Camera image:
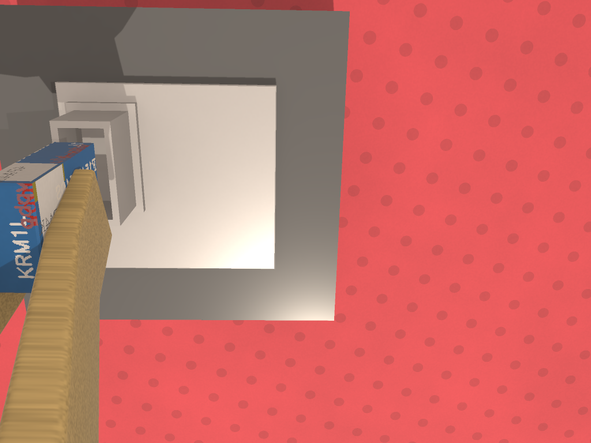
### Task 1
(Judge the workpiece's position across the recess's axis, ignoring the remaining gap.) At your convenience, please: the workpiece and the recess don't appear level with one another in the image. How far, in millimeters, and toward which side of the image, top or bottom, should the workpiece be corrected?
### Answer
Toward the top, 1.3 mm
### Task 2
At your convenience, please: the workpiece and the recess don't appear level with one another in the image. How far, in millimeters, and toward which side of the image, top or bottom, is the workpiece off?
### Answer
Toward the bottom, 1.3 mm
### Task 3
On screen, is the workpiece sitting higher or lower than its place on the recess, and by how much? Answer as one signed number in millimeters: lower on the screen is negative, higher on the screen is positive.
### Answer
-1.3 mm
